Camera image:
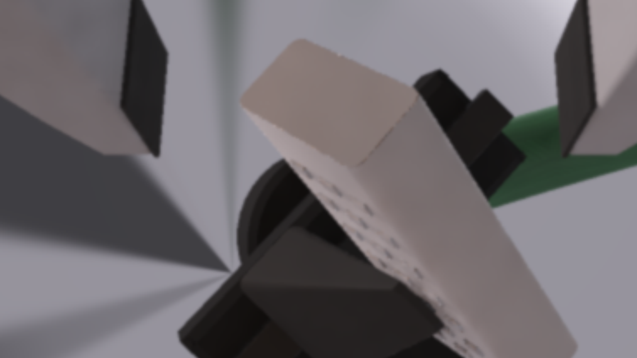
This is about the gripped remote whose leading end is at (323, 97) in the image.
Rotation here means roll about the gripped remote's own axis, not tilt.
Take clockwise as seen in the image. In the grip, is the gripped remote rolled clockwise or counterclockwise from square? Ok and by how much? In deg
3.5 deg counterclockwise

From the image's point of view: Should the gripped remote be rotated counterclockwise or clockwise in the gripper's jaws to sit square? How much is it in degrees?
3.5 deg clockwise

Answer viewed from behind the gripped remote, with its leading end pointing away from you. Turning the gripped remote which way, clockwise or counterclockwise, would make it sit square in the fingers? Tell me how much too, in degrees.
3.5 deg counterclockwise

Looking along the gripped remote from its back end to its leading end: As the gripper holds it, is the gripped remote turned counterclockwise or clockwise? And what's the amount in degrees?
3.5 deg clockwise
